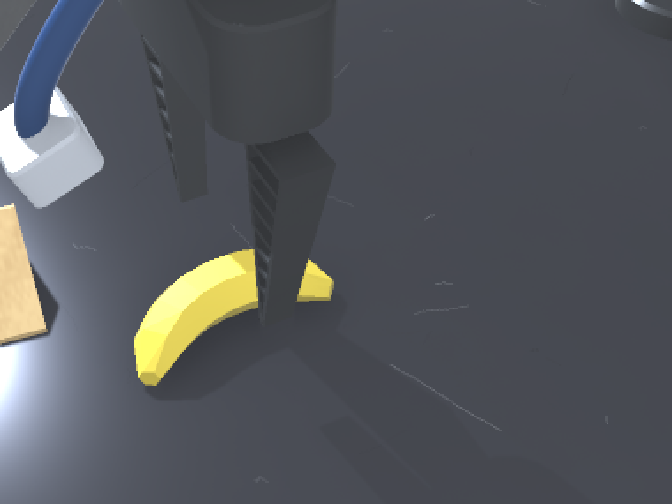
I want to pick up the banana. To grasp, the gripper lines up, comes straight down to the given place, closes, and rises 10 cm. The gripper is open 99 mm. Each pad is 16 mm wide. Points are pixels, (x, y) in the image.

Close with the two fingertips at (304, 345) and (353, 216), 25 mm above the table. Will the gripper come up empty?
Yes.
